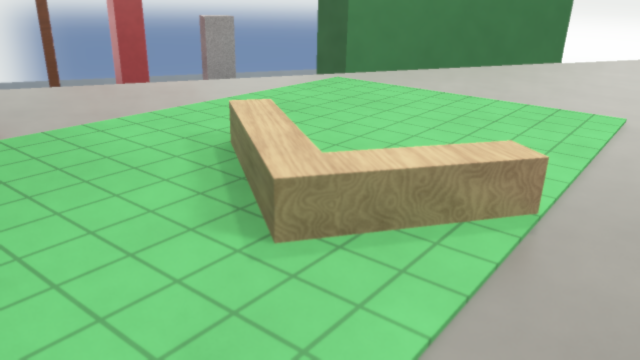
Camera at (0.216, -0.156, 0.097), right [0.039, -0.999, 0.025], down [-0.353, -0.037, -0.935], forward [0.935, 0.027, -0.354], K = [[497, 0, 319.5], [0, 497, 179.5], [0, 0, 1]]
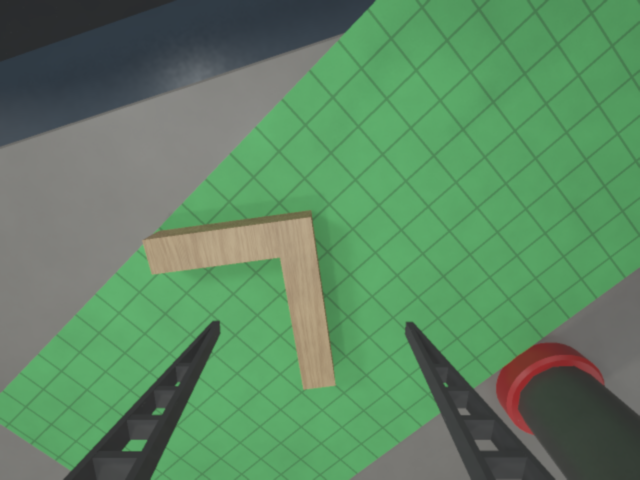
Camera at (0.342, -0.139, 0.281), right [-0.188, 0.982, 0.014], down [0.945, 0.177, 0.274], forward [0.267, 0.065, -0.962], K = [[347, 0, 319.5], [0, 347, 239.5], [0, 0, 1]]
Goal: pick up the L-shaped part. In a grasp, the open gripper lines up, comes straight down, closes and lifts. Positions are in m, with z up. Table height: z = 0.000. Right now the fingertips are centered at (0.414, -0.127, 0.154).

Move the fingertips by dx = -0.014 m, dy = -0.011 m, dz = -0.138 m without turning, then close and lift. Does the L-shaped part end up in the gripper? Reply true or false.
false
